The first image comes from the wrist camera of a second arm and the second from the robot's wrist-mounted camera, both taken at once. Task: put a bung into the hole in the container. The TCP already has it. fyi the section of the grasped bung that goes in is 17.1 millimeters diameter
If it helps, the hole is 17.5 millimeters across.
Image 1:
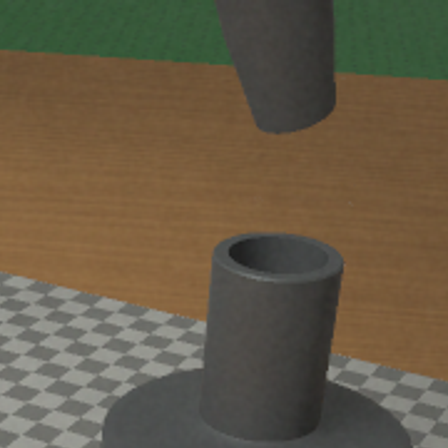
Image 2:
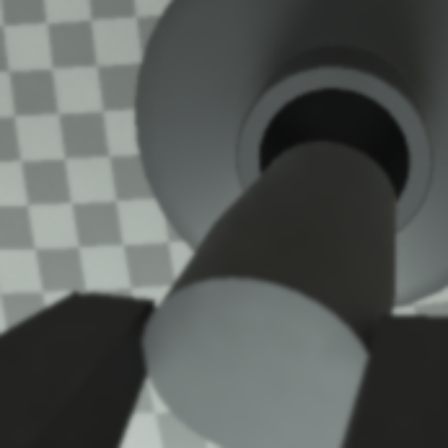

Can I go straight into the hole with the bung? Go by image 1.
Not yet. Tilt the bung's tail end 17 degrees right and 11 degrees away from the camera, pivoting on its leading end. Then push it straight in.
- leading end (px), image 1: (295, 112)
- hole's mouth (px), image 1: (278, 254)
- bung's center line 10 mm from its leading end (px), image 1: (283, 51)
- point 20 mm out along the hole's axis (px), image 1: (292, 134)
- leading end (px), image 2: (329, 200)
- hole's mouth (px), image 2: (334, 160)
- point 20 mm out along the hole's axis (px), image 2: (330, 193)
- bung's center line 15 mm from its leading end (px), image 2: (296, 280)
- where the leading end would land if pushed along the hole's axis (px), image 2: (334, 161)
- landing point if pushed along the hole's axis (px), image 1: (278, 254)
